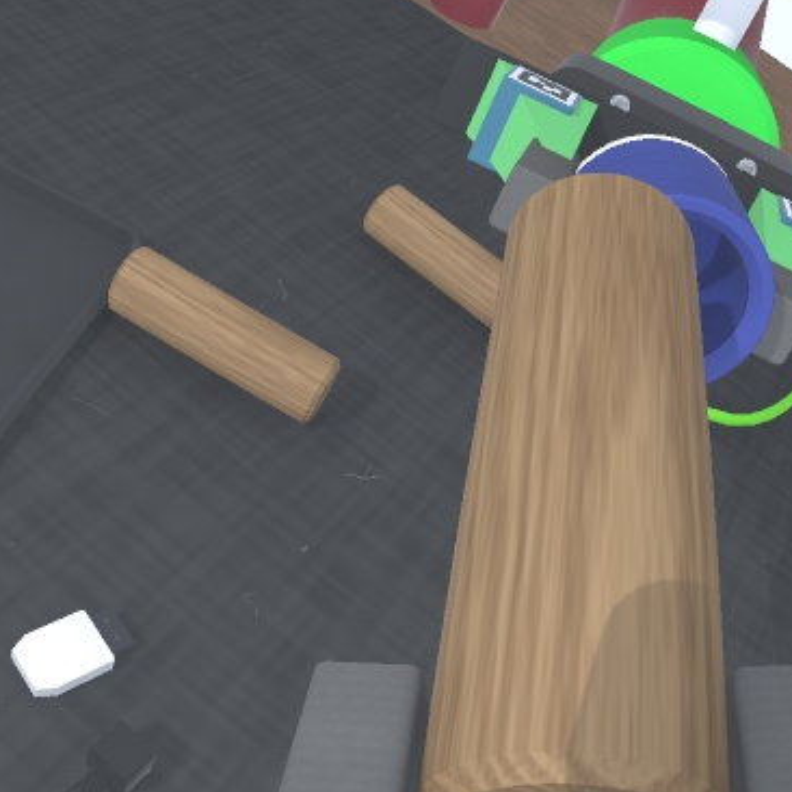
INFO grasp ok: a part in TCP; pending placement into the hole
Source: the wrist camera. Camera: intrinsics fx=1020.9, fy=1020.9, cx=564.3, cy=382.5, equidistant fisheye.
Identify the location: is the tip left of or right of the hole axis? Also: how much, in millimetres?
Left, 9.0 mm
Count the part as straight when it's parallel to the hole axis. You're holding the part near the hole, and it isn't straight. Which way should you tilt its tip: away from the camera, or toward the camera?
away
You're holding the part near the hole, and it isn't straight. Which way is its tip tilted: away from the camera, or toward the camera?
toward
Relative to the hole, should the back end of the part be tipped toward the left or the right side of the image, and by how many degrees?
Toward the right side, 6.7 degrees
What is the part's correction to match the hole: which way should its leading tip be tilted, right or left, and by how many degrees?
Left, 6.7 degrees
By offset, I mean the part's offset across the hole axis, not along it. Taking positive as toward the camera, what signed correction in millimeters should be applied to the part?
-16.8 mm
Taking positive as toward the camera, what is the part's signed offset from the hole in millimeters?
+16.8 mm
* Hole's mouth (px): x=668, y=299
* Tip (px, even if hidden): x=600, y=247
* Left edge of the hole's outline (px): x=586, y=316
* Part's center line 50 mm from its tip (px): x=589, y=491
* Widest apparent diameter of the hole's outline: 168 px
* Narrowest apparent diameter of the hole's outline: 151 px
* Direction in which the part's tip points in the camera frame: [0.05, -0.66, 0.75]
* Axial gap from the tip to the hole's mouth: 12.0 mm
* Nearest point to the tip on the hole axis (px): x=677, y=331
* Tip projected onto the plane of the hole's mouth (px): x=596, y=219
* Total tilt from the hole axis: 12.6°
